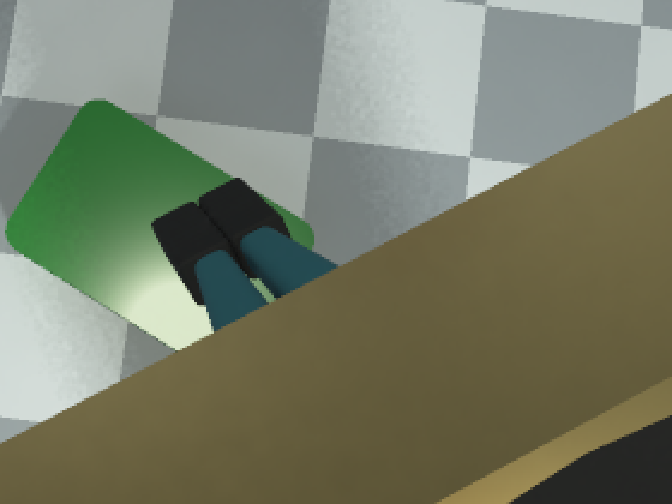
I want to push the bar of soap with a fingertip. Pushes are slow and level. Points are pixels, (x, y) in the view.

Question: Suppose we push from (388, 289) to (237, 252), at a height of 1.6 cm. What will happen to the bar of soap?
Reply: It slides along with almost no turn.
